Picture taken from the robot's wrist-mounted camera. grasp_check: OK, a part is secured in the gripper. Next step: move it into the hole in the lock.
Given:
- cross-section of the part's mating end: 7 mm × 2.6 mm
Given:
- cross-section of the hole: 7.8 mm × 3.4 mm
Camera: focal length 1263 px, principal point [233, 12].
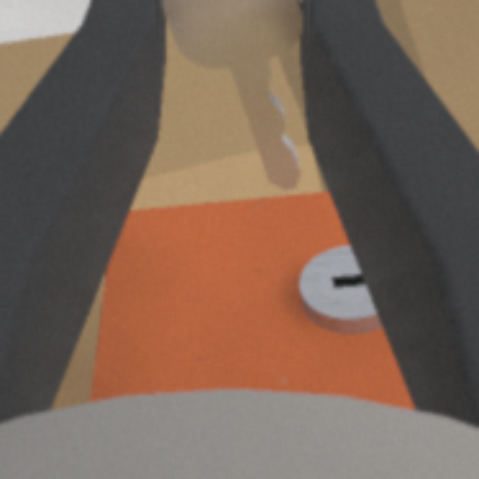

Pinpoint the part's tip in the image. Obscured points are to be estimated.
[290, 184]
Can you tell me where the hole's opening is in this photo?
[351, 281]
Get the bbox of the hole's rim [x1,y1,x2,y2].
[331, 273, 371, 288]
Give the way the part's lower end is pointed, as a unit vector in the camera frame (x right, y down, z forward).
[0.25, 0.78, 0.58]
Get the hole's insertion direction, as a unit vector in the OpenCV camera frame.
[0.12, 0.85, 0.52]
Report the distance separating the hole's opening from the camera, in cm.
26.3 cm
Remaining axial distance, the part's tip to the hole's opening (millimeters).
29.7 mm
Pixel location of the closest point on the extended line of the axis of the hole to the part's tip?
[340, 165]
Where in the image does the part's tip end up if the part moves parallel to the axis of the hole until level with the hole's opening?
[304, 300]
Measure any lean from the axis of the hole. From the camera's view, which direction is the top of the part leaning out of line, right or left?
Left
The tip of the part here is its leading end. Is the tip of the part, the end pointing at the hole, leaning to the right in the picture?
Yes
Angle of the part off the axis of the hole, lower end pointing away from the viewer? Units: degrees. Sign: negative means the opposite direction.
+5
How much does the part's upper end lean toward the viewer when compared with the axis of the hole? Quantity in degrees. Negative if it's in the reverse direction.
+5
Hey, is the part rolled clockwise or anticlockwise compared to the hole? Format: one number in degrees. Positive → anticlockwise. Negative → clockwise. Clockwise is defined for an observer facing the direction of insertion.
0
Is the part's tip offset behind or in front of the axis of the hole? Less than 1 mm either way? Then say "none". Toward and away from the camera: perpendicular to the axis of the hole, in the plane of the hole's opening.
In front
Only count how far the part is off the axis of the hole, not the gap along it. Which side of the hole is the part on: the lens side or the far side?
the lens side
